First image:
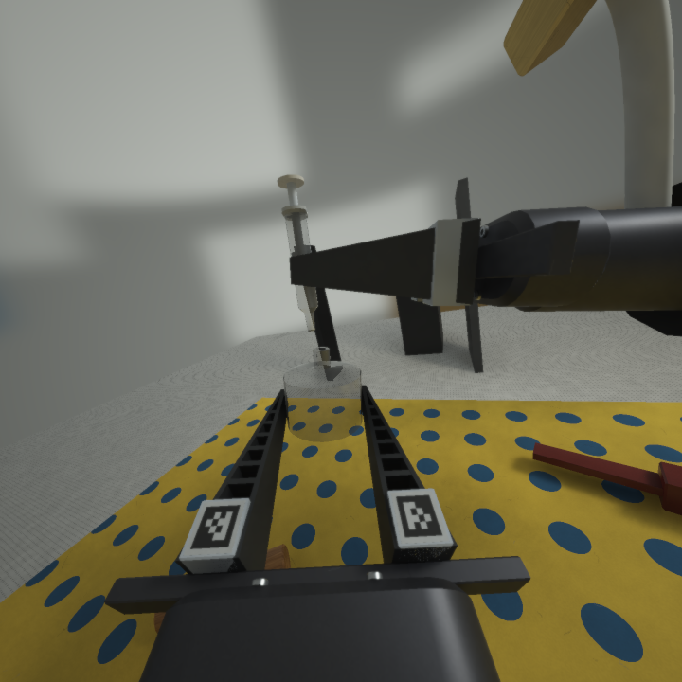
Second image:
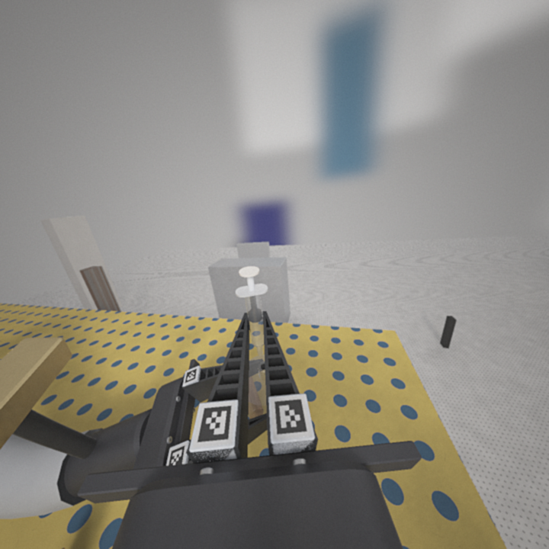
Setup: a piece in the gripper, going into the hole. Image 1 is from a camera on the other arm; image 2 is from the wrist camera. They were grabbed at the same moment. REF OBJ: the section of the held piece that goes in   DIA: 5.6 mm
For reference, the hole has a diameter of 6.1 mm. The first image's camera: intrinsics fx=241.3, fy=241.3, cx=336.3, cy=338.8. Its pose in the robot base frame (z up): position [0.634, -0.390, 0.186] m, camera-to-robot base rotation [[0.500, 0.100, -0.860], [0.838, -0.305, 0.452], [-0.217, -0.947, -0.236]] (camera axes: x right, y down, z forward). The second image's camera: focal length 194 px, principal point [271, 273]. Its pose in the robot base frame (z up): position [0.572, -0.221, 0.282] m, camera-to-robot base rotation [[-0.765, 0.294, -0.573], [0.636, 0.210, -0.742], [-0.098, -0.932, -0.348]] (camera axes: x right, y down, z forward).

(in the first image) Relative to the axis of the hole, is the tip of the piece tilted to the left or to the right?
Right
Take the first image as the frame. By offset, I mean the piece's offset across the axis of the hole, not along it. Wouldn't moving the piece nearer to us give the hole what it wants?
No
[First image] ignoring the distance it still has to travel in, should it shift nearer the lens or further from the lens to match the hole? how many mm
further from the lens, 1 mm
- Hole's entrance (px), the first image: [321, 348]
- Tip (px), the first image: [311, 330]
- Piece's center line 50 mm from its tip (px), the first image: [299, 240]
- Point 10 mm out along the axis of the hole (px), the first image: [320, 332]
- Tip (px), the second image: [260, 353]
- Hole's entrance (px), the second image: [264, 366]
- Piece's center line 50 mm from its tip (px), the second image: [253, 305]
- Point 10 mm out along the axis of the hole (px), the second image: [263, 359]
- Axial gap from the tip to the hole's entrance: 12 mm
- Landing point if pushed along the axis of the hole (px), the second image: [261, 362]
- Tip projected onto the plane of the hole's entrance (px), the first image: [312, 349]
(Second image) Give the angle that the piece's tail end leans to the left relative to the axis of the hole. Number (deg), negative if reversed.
1
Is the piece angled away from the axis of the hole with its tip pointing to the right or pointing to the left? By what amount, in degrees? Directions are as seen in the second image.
Right, 1 degree
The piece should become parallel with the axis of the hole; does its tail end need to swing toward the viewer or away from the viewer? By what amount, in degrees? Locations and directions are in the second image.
Toward, 4 degrees
